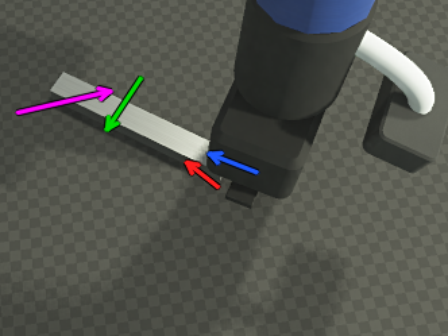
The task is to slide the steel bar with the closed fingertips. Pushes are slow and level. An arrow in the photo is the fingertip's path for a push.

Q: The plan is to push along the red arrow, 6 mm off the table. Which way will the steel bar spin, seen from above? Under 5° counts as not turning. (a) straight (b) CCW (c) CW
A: a
